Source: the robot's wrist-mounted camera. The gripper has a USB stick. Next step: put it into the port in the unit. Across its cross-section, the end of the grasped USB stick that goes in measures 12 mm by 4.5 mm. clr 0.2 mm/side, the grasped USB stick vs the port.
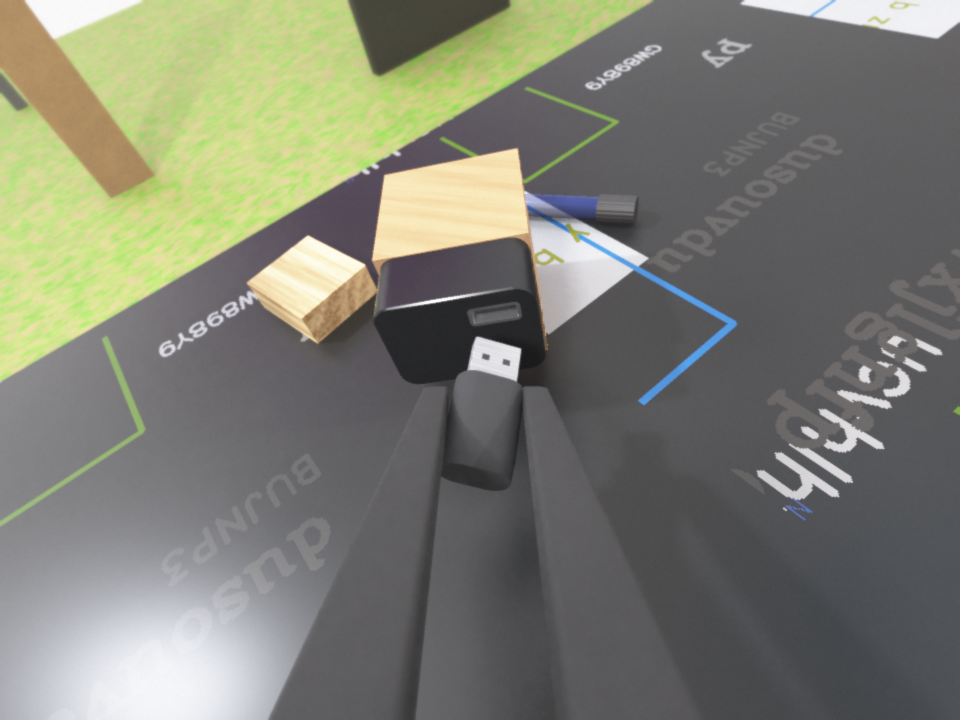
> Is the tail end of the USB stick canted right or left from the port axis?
left

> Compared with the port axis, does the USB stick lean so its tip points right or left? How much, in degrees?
right, 10°

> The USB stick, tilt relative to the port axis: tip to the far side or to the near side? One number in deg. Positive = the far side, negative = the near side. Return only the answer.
-2

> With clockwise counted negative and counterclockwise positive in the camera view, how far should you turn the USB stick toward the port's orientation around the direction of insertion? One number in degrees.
+25°

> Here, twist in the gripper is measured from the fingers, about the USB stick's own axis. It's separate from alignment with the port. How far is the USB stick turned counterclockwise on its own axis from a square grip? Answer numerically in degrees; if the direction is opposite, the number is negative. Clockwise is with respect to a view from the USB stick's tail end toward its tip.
-14
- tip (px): [496, 347]
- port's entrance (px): [494, 314]
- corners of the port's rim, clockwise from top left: [470, 311], [516, 304], [518, 316], [474, 324]
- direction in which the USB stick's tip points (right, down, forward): [0.15, -0.79, 0.59]
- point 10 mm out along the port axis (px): [496, 342]

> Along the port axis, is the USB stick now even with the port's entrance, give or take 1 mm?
no
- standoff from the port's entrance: 11.6 mm
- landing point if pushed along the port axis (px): [494, 314]
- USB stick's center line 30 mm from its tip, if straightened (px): [503, 449]
